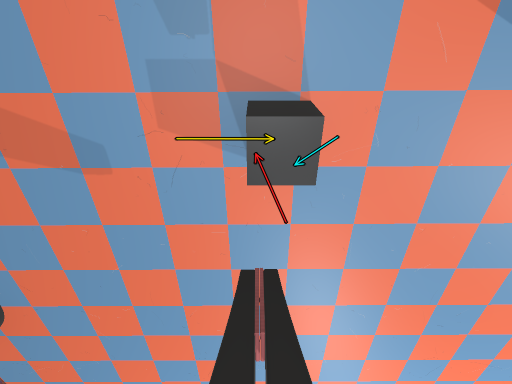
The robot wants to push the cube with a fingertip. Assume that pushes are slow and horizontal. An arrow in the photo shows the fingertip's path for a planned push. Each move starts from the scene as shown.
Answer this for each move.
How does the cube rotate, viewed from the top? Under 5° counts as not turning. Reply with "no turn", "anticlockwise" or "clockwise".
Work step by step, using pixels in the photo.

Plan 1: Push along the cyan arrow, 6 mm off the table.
Center of mass: (280, 141)
Path: (337, 136) to (295, 164)
Looking along the push, its line passes 21 mm left of the center of mass.
Pushing on the left turns it clockwise.
Answer: clockwise

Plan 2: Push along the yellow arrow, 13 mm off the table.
Center of mass: (280, 141)
Path: (176, 138) to (273, 138)
The line of the push goes through the center of mass.
That leaves almost no lever to turn it.
Answer: no turn
